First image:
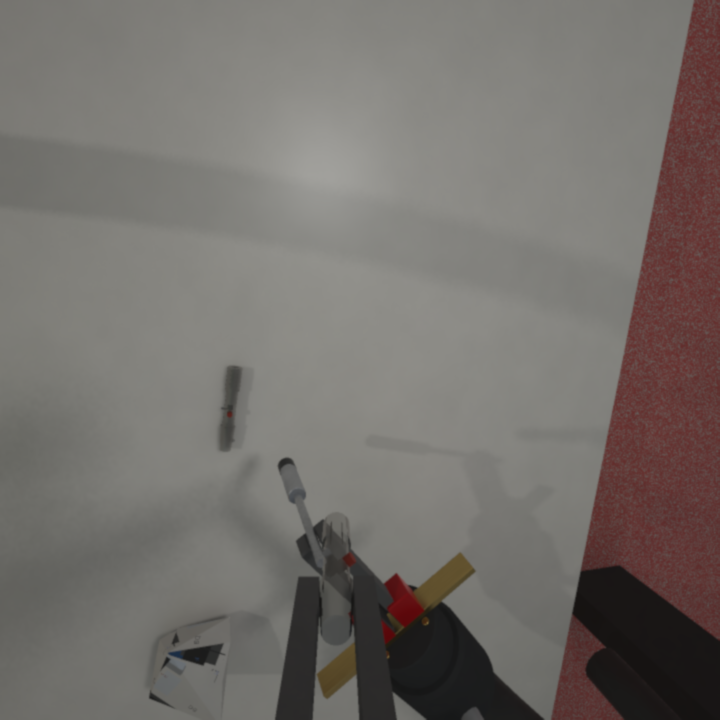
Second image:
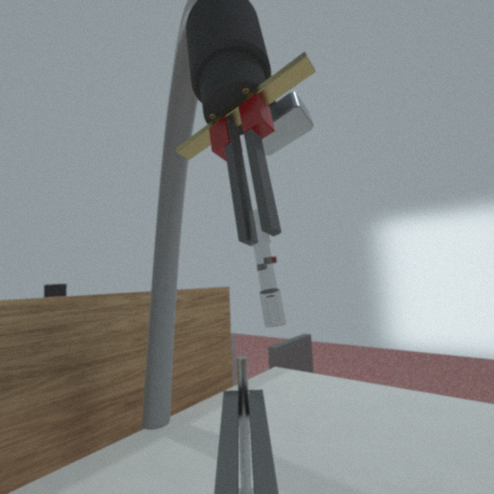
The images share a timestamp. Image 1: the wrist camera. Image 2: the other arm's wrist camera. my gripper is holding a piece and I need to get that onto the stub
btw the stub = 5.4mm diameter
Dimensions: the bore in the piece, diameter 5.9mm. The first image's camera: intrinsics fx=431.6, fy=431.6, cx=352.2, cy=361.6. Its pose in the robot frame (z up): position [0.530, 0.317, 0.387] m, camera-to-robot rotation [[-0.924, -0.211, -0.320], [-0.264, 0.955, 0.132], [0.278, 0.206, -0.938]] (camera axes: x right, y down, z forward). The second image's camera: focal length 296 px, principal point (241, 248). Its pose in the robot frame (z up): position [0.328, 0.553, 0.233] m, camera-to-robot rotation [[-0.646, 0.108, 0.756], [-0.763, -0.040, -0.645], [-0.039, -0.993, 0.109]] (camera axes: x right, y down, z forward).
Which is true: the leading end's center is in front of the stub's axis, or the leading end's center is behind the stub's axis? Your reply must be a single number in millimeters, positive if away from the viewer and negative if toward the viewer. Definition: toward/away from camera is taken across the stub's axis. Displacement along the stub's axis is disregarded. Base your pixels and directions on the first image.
-26.4
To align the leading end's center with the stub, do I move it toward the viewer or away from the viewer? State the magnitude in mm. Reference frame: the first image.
26.4 mm away
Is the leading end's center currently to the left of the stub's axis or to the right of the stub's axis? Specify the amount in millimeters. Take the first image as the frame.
13.9 mm right
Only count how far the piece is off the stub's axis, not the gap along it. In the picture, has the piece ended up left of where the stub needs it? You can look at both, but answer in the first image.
No
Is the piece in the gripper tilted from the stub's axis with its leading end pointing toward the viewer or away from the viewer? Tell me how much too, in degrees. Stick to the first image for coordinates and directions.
16 degrees away
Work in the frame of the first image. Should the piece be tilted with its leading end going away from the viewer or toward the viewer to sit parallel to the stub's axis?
Toward
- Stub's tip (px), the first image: (321, 563)
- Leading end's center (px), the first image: (336, 524)
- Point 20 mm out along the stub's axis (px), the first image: (331, 590)
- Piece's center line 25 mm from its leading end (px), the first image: (336, 549)
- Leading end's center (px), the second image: (275, 325)
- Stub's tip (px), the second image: (242, 357)
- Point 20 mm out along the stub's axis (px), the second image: (241, 318)
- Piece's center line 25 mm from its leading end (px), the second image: (268, 285)
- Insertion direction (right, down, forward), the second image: [0.03, 1.00, -0.07]
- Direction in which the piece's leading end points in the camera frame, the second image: [0.14, 0.92, -0.38]
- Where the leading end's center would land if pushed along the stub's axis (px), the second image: (276, 345)
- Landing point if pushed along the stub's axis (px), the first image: (330, 511)
